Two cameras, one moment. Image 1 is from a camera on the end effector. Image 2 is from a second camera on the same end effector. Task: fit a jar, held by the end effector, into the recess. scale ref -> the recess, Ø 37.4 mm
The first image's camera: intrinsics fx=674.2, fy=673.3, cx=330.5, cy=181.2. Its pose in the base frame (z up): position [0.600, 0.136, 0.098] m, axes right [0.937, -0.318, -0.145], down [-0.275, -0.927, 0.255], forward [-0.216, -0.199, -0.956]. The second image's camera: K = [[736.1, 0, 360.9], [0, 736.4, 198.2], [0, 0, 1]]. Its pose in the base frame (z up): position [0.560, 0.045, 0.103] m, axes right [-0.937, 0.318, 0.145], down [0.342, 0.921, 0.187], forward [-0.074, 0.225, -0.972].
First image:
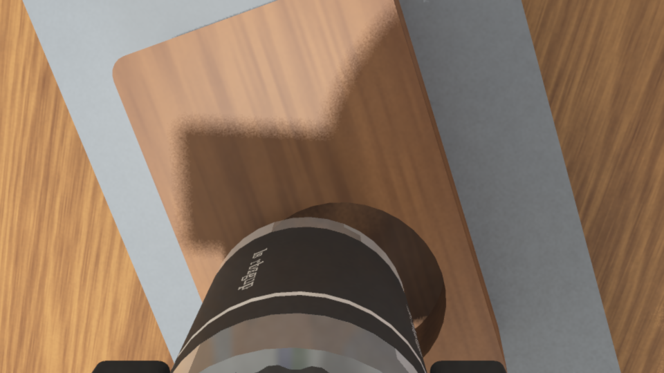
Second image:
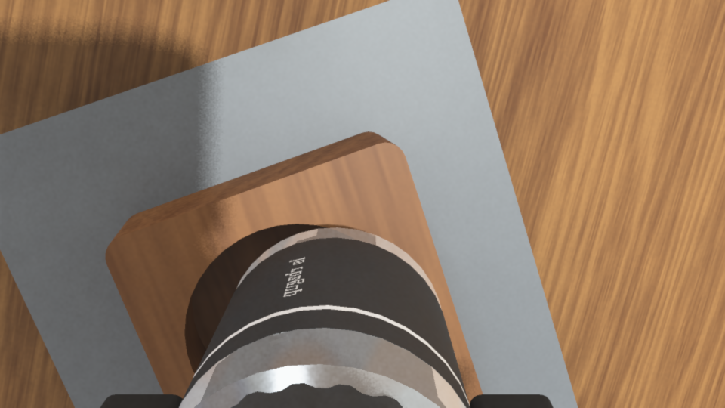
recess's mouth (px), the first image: (344, 298)
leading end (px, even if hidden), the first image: (307, 307)
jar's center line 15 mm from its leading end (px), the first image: (304, 344)
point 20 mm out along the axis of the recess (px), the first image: (328, 351)
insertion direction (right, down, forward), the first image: [0.14, -0.26, 0.96]
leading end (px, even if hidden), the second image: (336, 327)
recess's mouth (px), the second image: (296, 330)
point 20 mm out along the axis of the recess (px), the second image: (304, 380)
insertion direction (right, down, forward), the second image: [-0.14, -0.19, 0.97]
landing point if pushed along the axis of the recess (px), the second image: (334, 321)
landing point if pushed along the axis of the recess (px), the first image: (310, 301)
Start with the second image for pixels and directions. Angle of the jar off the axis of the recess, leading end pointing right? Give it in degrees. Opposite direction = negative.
+9
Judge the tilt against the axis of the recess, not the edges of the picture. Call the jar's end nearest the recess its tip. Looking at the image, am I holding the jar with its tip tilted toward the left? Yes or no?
No
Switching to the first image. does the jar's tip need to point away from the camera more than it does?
no
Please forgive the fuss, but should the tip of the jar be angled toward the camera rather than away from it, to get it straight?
Yes
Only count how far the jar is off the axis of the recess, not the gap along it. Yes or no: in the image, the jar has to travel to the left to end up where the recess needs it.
No
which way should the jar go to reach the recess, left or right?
right
